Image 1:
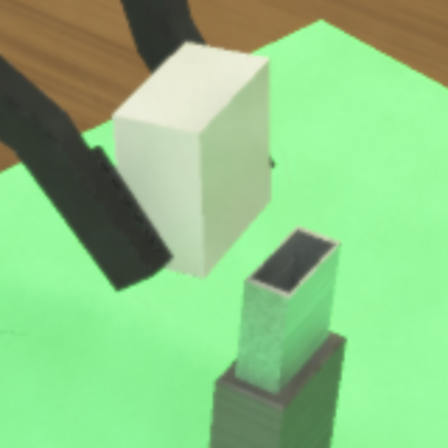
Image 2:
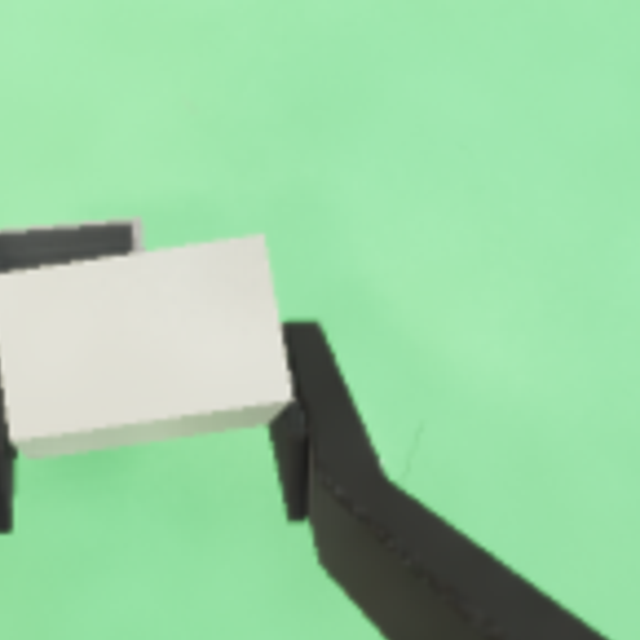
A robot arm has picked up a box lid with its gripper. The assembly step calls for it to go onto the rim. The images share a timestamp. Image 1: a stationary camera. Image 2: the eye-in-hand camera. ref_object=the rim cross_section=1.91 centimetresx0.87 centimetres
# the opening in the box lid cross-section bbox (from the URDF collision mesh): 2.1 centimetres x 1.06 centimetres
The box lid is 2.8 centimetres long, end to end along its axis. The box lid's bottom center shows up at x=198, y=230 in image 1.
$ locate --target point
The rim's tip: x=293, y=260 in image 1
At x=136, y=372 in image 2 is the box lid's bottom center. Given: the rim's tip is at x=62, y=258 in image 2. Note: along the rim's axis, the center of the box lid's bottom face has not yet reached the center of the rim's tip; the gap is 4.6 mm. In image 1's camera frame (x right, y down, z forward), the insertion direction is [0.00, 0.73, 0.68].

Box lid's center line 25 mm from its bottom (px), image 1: x=192, y=102
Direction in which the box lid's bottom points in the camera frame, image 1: [0.09, 0.77, 0.63]
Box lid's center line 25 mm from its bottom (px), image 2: x=137, y=341
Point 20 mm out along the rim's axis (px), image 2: x=53, y=202
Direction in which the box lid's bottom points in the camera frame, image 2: [0.07, 0.20, 0.98]
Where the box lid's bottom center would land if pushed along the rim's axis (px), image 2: x=136, y=381
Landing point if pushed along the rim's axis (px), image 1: x=196, y=252

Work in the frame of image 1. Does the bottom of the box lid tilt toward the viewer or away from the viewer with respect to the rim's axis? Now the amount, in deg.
Toward, 2.8 degrees

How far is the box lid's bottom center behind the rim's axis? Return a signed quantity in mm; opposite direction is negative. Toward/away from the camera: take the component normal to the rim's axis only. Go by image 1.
0.2

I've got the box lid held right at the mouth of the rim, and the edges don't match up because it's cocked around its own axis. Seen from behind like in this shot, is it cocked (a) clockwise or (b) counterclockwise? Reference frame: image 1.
b

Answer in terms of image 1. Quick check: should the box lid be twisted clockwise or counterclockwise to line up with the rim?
clockwise

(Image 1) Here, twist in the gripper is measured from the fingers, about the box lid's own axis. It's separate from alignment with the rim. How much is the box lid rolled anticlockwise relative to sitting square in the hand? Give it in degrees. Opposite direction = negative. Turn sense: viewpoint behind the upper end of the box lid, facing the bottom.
5.8

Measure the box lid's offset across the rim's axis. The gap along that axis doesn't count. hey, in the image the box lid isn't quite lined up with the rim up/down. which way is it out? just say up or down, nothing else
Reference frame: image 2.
down

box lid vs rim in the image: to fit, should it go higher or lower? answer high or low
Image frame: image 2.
high
